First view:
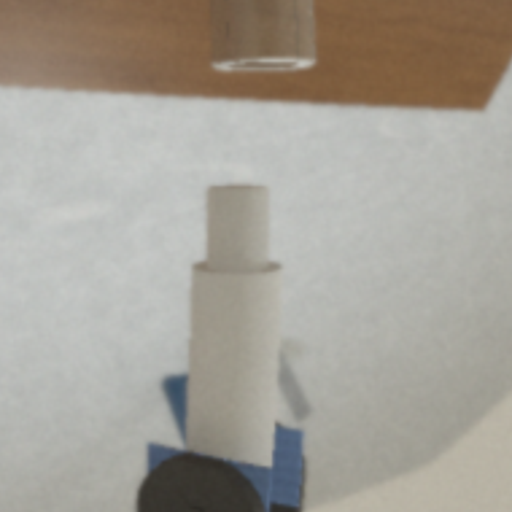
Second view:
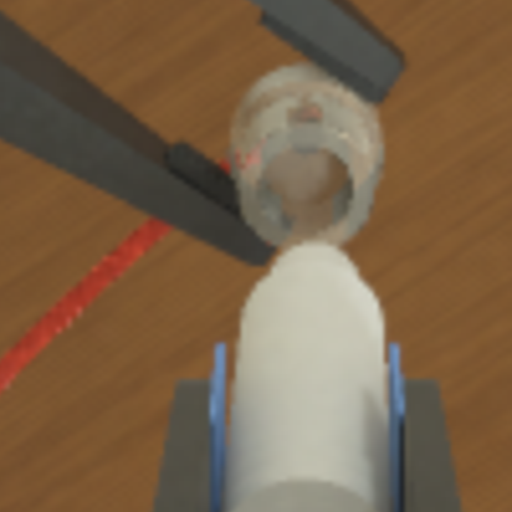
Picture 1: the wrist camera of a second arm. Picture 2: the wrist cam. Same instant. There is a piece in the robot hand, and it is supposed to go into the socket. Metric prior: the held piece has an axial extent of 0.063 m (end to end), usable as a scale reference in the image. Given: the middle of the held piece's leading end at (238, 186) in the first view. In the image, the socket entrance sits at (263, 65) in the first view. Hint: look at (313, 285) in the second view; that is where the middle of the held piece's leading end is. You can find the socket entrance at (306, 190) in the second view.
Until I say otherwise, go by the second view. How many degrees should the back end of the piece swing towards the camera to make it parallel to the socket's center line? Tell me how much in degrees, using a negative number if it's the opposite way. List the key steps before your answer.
If it were straight, the piece would be seen about 20° from end-on
It's seen about 20° from end-on
Its back end leans 20 - 20 = 0°
So: 0
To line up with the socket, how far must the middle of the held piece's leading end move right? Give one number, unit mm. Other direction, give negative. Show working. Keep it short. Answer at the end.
Tip at (313, 285), socket at (306, 190)
Gap along the axis ≈ 18.6 mm
Pushed straight in, it lands at (313, 231)
Its miss has a component of 6.8 px right
Scale that way ≈ 8.63 px/mm
Offset = 6.8 / 8.63 = 0.8 mm
So: -0.8
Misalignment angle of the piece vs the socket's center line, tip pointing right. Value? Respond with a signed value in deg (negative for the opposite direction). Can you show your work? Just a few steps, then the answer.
Tip at (313, 285)
50 mm back along its center line: (307, 490)
If it were straight, that would be at (315, 485)
The difference has a component of 8.2 px left
At about 11.85 px/mm, that's 8.2 / 11.85 = 0.7 mm
Its back end leans asin(0.7 / 50) = 1° that way, so its tip points right
So: 1
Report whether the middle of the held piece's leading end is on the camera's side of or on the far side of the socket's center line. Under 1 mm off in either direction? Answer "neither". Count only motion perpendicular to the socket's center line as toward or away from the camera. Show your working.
The second view: tip at (313, 285), socket at (306, 190)
The first view: tip at (238, 186), socket at (263, 65)
Let g be the gap along the axis, d the offset away from the second view's camera, and s the offset to the right in the second view
s ≈ 0.8 mm
In the second view it looks 10.1 mm out along the axis: 0.29 g + 0.96 d - 0.01 s = 10.1
In the first view it looks 18.7 mm out along the axis: 0.99 g + 0.04 d + 0.1 s = 18.7
Solving: g = 18.6 mm, d = 4.9 mm
So: far side
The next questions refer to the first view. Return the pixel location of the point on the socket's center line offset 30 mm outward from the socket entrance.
(265, 261)
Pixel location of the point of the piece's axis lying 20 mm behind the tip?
(235, 311)
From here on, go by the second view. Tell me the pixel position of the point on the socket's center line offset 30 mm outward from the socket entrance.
(306, 277)
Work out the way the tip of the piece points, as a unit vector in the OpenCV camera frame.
[0.01, -0.22, 0.98]
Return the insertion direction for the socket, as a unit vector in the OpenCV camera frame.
[0.00, -0.21, 0.98]
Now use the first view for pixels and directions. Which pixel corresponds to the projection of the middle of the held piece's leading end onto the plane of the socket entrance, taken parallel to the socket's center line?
(236, 68)
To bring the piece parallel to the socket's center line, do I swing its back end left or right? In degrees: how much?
1° right
